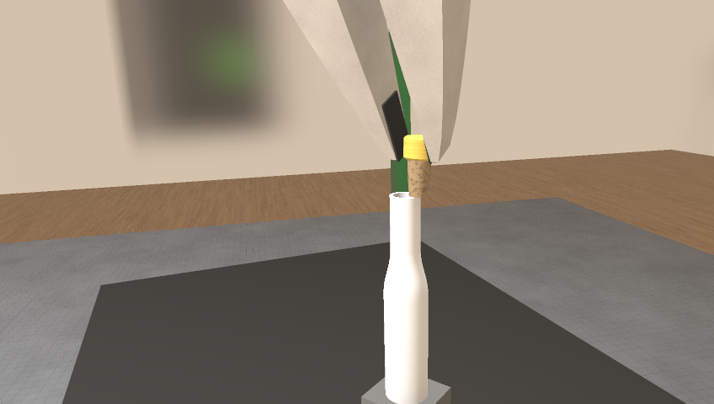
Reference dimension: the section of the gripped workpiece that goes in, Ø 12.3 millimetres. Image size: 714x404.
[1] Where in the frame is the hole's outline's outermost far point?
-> (405, 192)
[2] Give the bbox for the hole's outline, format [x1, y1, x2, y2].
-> [392, 192, 417, 197]
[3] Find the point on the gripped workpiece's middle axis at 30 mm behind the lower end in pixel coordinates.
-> (420, 139)
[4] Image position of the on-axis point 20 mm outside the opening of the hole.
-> (404, 158)
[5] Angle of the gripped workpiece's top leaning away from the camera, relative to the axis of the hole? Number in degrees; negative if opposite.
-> 0
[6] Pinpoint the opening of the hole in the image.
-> (405, 195)
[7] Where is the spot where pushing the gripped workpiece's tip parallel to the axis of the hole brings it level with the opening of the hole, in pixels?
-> (417, 196)
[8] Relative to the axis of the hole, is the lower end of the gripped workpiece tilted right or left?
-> Left
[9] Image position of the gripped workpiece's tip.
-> (417, 195)
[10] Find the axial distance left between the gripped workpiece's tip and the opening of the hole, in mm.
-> 0.4 mm
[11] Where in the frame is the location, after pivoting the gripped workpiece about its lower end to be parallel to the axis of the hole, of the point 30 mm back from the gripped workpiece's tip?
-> (417, 139)
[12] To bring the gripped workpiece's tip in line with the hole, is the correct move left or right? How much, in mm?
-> Left, 6.8 mm
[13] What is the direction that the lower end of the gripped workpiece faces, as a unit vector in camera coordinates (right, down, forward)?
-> [-0.02, 0.97, 0.23]
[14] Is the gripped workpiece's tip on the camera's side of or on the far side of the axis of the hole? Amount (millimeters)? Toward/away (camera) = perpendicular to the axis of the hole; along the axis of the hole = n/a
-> Hard to tell from this view: somewhere between 6.0 mm to the camera's side and 4.0 mm to the far side. A closer look or another angle would help.
